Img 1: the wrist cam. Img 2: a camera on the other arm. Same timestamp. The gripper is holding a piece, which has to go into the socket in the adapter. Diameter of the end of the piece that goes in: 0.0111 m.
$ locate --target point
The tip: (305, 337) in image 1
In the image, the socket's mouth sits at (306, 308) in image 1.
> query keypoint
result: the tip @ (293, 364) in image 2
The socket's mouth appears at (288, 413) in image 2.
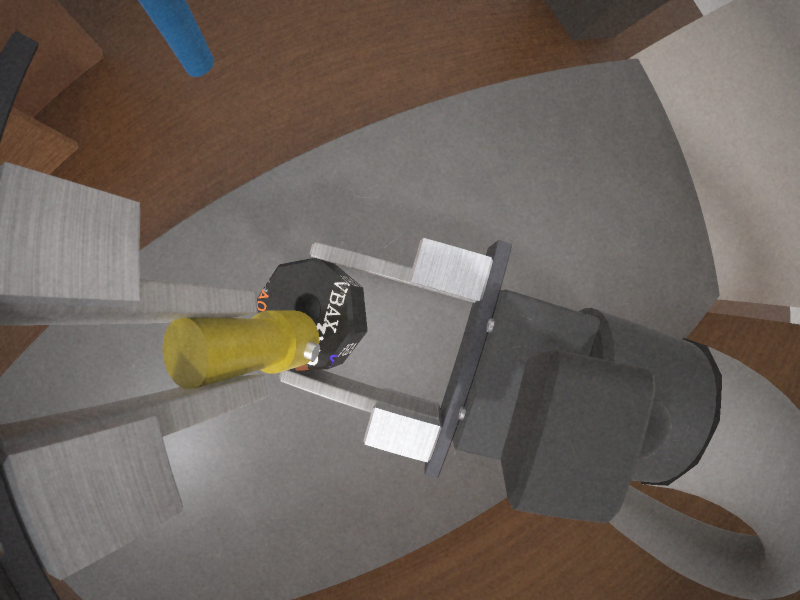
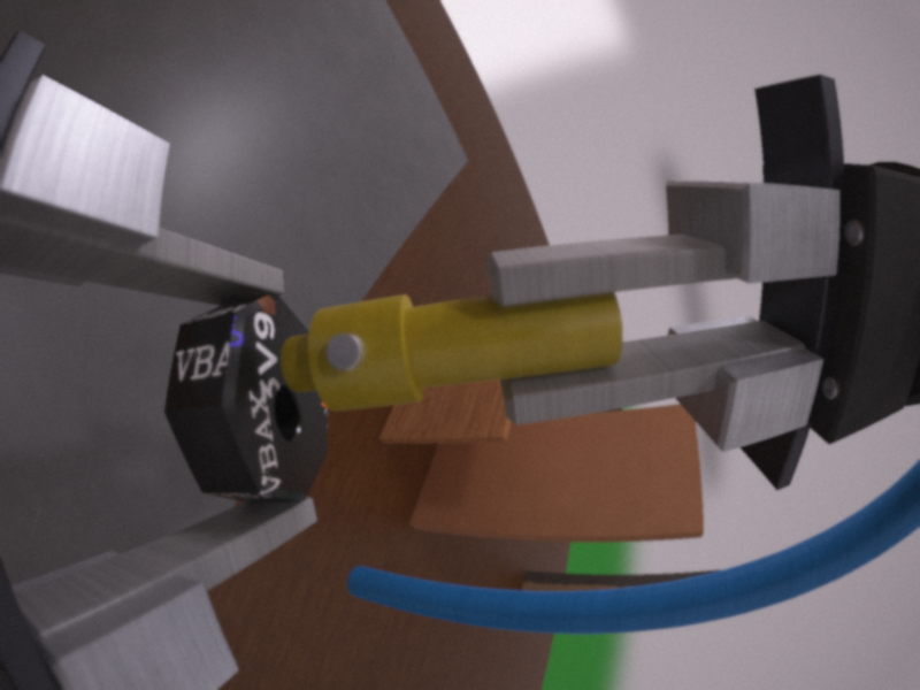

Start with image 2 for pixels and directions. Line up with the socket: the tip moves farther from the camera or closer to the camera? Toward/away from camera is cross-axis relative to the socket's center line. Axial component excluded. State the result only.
Farther
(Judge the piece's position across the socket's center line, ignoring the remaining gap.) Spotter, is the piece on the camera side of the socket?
Yes
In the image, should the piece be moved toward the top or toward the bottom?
Bottom
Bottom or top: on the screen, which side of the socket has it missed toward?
top
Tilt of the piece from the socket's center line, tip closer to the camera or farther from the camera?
Farther
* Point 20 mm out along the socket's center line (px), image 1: (278, 308)
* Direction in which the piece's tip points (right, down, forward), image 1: [0.21, 0.03, 0.98]
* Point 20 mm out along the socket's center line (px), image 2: (377, 402)
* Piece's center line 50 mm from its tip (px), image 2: (553, 329)
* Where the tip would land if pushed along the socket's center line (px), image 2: (271, 368)
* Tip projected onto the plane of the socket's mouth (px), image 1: (311, 336)
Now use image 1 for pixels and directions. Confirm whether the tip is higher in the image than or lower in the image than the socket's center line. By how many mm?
Lower, 10.7 mm
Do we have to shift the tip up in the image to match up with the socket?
Yes
